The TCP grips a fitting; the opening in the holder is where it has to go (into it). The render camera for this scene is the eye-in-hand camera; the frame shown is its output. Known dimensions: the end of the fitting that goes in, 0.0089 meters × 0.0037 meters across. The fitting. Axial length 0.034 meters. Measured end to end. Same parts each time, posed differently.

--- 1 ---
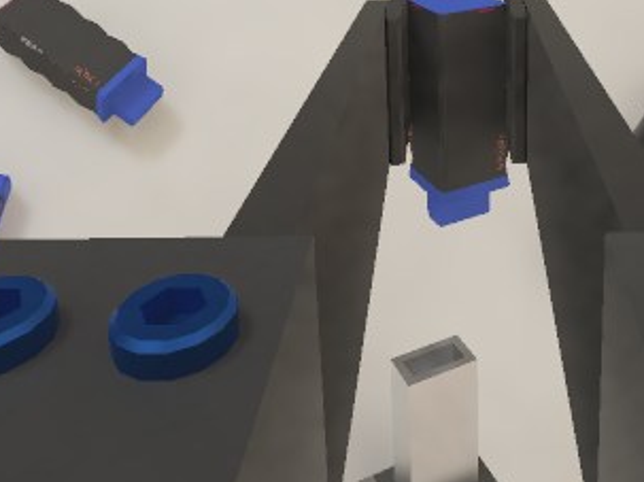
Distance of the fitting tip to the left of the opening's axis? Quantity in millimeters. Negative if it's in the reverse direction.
-4.3
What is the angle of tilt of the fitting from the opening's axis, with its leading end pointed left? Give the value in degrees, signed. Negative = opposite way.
0
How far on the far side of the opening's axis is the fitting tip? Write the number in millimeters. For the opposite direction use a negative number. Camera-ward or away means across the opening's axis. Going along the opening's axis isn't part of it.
2.4
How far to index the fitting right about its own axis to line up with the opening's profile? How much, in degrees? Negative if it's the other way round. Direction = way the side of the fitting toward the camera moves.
-1
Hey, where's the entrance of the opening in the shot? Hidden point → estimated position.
(433, 359)

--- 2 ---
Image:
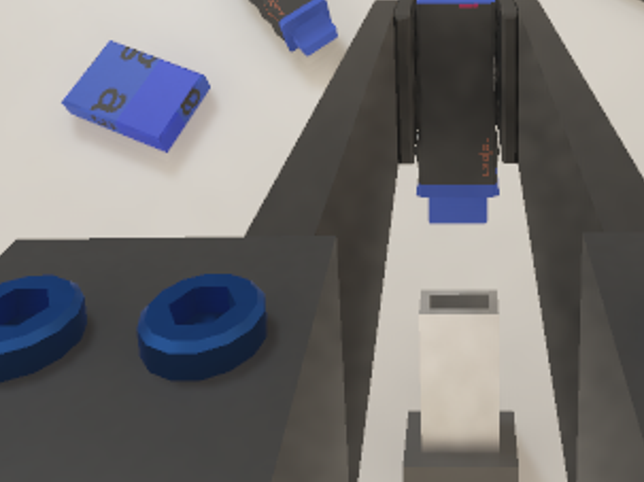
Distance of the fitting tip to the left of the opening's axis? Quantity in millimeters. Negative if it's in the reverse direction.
-0.1
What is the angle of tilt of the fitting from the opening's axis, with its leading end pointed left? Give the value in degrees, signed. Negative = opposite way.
0
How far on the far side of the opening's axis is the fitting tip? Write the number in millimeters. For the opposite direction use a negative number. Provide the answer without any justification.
0.1
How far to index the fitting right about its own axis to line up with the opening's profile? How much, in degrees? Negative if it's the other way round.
0
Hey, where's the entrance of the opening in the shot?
(459, 301)

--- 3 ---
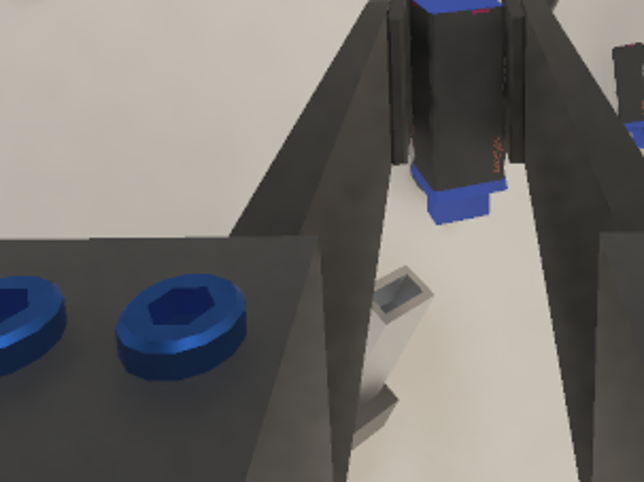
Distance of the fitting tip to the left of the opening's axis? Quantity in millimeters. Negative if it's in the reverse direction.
-2.4
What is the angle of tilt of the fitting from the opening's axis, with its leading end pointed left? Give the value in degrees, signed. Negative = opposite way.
-27
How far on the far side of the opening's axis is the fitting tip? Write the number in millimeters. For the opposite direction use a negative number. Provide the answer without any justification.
6.6
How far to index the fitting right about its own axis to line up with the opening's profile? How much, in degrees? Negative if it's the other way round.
33
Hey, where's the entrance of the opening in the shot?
(396, 293)

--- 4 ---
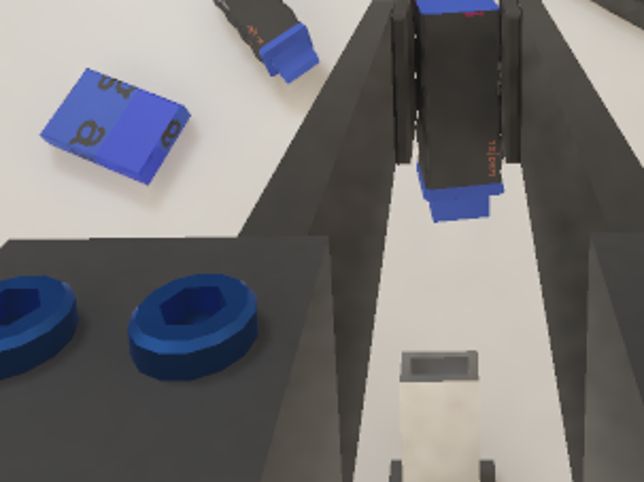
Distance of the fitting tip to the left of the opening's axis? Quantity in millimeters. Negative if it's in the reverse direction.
-3.5
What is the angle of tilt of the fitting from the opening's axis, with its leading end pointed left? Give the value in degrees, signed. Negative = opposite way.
0
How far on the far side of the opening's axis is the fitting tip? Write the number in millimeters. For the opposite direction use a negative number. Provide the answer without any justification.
4.8
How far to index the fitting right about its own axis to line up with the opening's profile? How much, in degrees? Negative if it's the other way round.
-9
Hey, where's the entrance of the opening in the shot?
(439, 366)

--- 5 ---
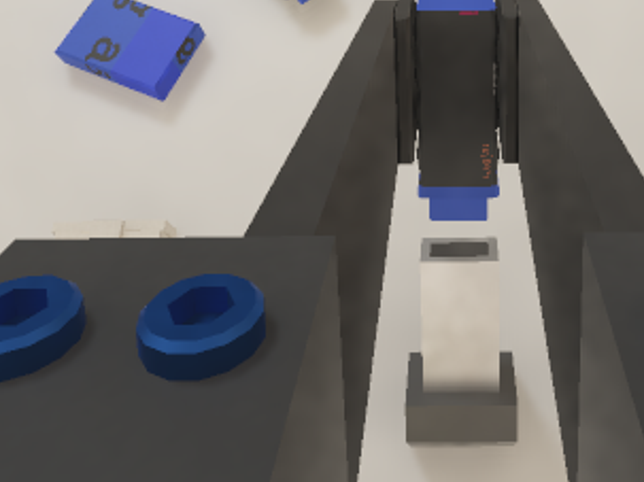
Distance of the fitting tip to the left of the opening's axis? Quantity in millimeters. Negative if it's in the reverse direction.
0.0
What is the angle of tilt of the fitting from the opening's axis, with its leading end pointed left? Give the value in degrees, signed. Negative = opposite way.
0
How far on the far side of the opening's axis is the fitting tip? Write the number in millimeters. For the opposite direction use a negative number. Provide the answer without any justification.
0.0
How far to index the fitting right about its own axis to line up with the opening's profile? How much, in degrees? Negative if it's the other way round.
0
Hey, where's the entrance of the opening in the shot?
(459, 249)

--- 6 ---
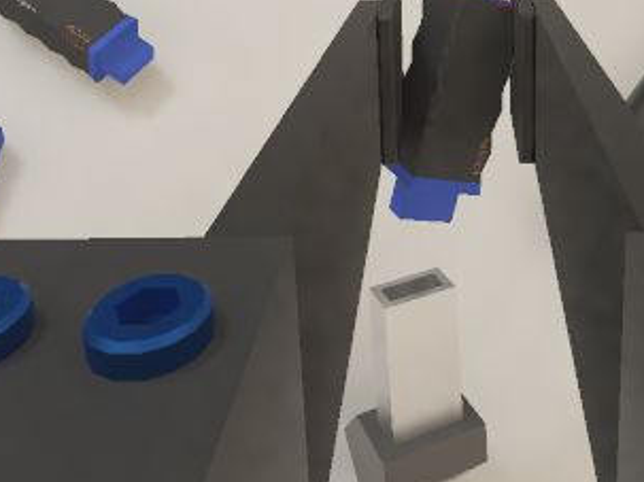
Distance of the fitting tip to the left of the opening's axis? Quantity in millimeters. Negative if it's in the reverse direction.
-1.8
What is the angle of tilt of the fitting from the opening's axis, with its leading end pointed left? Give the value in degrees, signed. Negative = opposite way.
18
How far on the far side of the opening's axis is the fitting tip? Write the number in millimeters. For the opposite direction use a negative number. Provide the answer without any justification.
-4.7
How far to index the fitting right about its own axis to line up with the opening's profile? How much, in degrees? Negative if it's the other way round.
0
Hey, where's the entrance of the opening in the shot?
(412, 287)

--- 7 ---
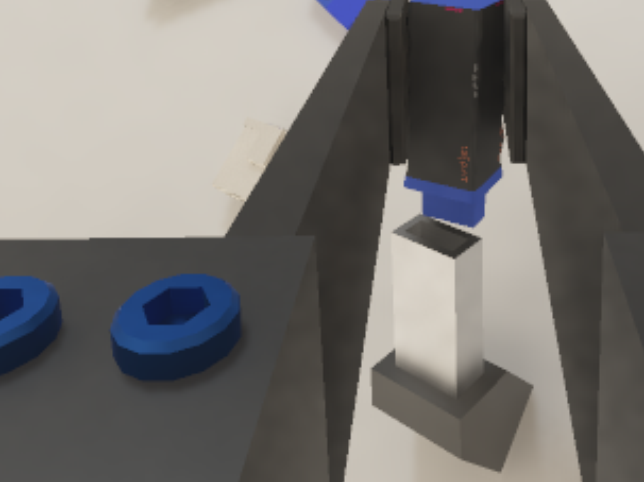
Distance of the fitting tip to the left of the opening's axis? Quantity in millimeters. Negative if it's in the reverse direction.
-2.6
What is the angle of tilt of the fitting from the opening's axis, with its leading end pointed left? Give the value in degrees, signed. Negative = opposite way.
2
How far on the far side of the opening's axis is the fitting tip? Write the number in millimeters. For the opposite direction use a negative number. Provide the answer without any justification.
3.6
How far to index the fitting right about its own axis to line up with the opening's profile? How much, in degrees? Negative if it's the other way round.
-12
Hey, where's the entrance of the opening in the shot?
(436, 235)
